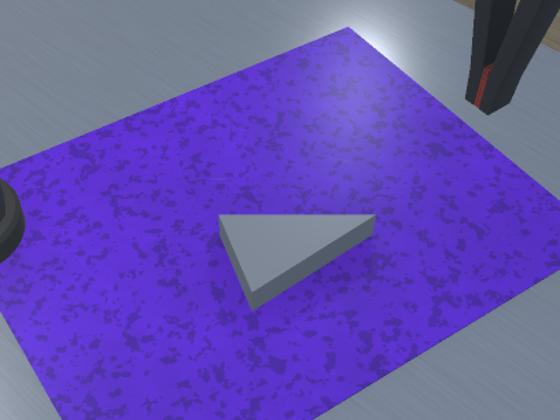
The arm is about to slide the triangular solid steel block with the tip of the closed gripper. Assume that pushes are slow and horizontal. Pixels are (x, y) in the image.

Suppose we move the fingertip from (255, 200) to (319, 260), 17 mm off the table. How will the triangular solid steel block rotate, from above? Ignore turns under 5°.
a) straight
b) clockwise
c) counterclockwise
b
